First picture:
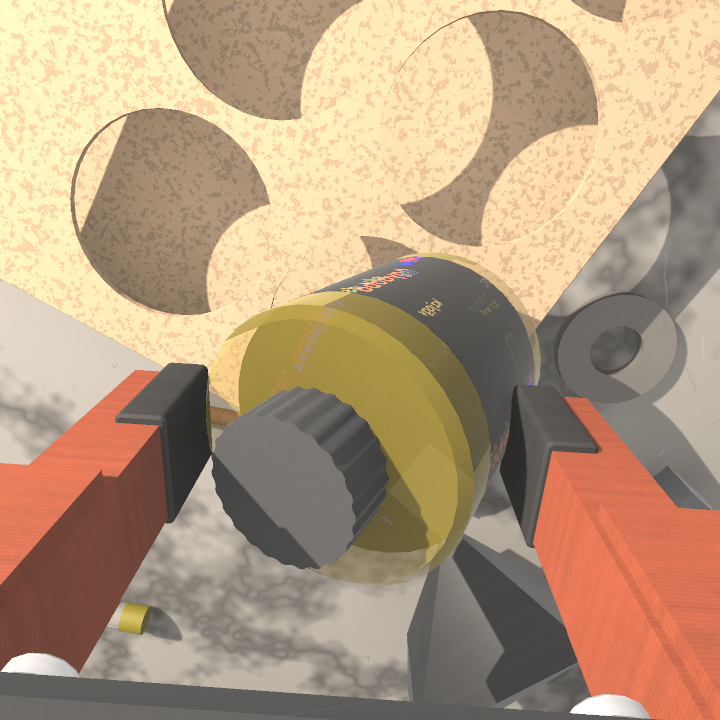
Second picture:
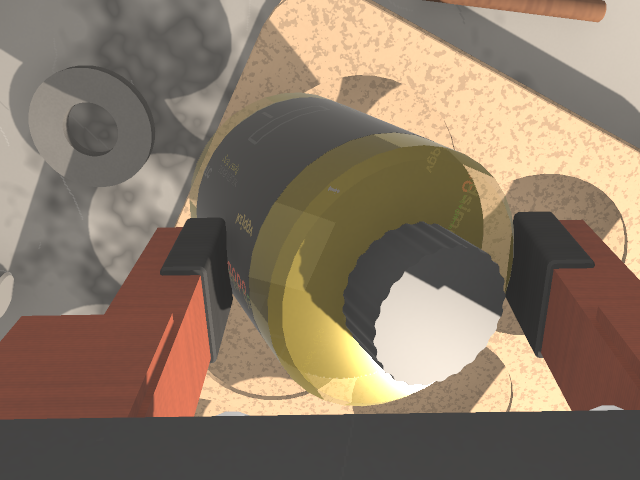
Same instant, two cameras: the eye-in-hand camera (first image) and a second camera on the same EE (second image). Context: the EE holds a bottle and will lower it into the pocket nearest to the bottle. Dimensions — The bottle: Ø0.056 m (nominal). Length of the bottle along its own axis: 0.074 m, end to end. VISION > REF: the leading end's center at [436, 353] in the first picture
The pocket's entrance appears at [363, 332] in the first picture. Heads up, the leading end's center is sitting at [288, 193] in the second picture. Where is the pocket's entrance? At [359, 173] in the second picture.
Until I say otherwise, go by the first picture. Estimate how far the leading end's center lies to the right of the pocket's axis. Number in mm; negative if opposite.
20.4
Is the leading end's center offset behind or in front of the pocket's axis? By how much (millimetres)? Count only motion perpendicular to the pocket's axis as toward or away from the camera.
2.9 mm behind
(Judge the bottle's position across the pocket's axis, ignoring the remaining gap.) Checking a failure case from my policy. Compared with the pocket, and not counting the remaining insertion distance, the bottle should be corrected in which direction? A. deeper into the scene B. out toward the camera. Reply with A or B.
B
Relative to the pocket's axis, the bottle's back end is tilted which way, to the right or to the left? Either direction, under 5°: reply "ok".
left
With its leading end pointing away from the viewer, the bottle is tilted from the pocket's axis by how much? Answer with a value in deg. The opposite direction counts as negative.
3.3
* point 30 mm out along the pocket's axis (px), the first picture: [359, 370]
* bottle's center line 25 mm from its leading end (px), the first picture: [400, 385]
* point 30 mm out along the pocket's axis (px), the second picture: [364, 211]
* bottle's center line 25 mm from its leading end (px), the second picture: [325, 224]
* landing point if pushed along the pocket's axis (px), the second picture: [291, 175]
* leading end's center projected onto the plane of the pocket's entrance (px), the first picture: [431, 335]
